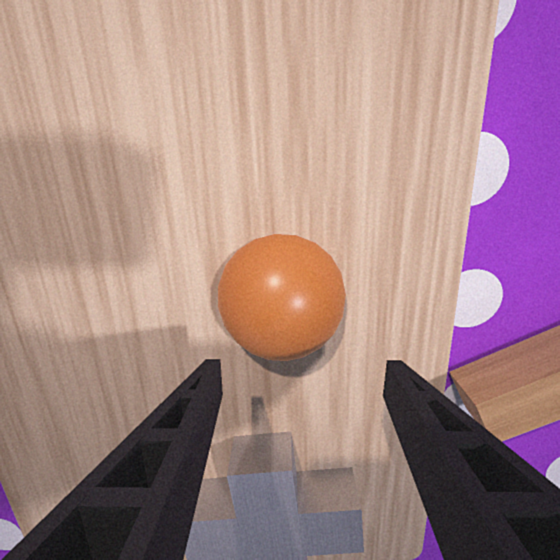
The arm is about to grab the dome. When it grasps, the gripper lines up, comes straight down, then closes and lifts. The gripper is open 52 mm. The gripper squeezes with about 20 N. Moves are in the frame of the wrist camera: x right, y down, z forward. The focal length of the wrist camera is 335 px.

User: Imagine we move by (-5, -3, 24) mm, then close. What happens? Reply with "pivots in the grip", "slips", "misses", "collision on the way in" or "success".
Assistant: slips
